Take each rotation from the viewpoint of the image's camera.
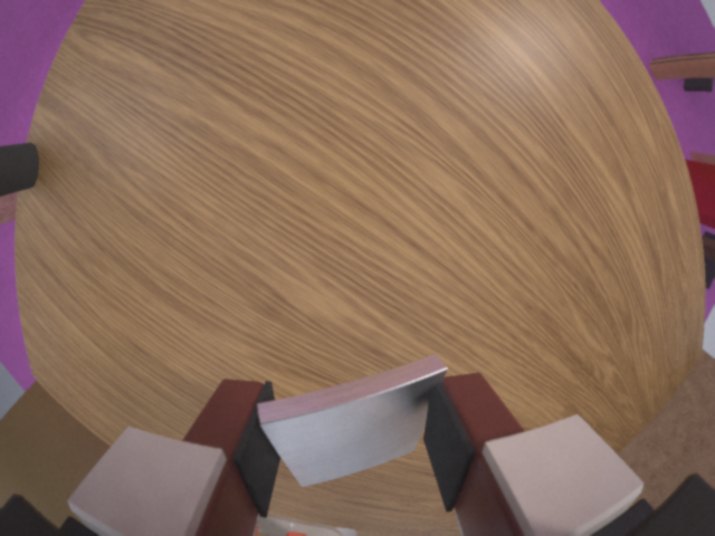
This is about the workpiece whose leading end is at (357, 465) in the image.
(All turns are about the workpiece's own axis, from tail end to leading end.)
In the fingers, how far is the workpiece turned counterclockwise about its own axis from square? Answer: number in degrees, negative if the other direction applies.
18.0

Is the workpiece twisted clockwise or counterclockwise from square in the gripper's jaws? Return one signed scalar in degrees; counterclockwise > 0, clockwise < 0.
18.0
